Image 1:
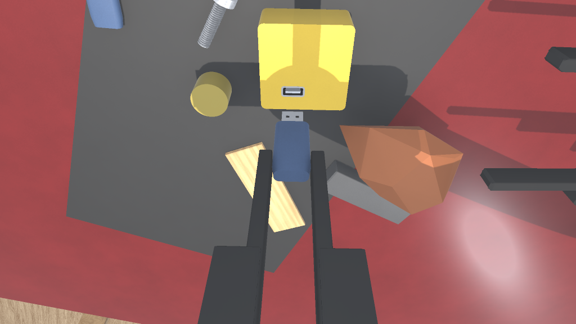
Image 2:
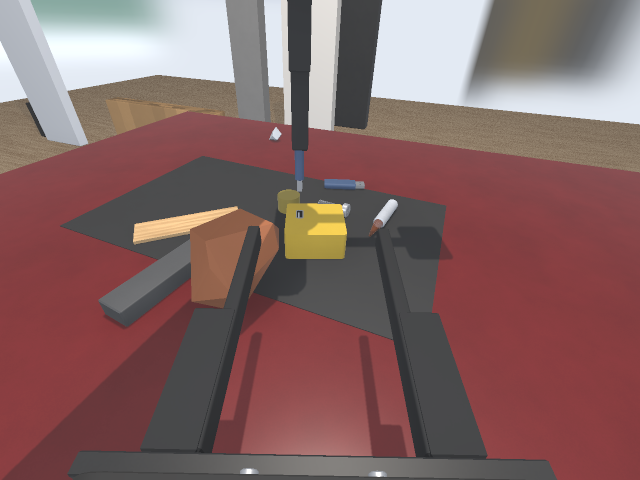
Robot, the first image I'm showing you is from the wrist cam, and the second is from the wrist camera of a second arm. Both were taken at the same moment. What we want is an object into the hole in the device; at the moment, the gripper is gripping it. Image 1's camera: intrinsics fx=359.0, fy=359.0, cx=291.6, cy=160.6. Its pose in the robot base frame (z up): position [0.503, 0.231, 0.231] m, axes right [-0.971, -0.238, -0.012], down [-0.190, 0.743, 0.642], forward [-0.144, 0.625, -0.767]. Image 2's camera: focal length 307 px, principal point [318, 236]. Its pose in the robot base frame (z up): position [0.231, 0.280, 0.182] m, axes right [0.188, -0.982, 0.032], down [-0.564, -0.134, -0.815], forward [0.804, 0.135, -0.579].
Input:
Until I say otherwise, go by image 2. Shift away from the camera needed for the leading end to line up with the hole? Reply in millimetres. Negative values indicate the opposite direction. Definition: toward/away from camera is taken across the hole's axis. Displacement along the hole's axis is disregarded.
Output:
0.0
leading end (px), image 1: [292, 114]
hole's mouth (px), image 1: [293, 91]
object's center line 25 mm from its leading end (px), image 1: [291, 140]
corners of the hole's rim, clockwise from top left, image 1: [283, 87], [303, 88], [302, 95], [283, 95]
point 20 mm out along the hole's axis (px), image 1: [292, 108]
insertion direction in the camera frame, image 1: [0.01, -0.64, 0.77]
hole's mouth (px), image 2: [299, 214]
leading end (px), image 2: [299, 188]
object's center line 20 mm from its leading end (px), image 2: [299, 168]
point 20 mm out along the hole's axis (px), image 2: [299, 195]
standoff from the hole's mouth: 27.0 mm
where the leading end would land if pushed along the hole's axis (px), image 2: [299, 214]
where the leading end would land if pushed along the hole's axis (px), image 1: [293, 91]
